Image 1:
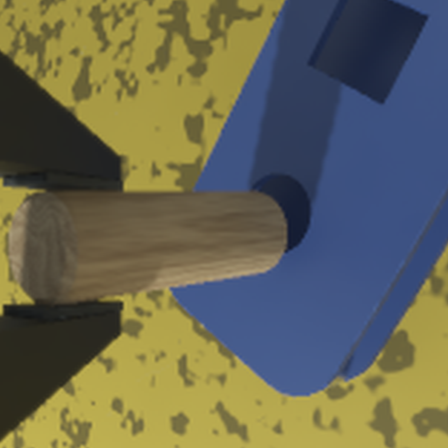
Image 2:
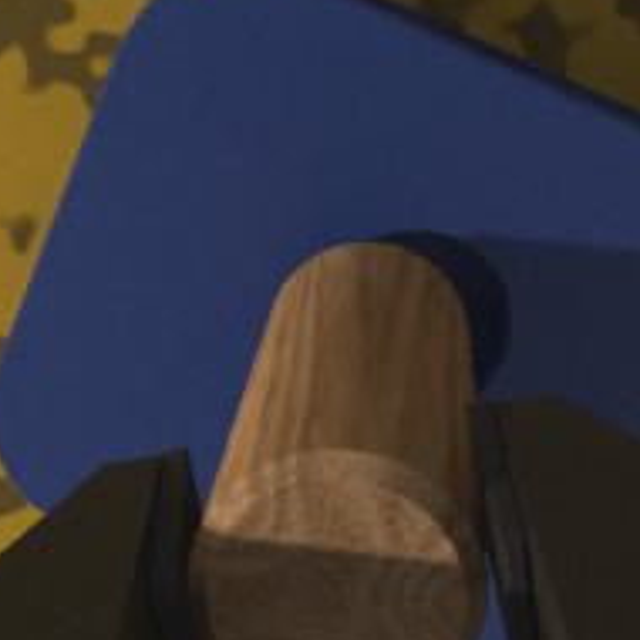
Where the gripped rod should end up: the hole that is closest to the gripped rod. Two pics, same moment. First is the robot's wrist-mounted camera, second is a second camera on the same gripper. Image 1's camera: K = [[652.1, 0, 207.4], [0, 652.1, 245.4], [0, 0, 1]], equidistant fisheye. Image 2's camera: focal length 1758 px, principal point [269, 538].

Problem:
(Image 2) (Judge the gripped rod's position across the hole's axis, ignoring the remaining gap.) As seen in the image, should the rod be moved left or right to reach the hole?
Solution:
Right

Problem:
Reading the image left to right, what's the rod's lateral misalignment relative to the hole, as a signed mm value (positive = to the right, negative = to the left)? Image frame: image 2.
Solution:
-4.6 mm

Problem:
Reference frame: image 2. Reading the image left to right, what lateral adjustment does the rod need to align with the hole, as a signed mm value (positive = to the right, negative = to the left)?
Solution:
+4.6 mm

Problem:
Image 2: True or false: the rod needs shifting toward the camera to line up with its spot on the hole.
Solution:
False

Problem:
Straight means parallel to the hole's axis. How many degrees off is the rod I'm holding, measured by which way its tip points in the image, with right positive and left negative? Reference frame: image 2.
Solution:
3°

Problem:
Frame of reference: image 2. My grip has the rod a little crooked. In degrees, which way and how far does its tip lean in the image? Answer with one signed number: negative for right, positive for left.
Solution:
-3°

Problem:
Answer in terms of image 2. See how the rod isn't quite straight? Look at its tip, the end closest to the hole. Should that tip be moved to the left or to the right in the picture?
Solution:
Left
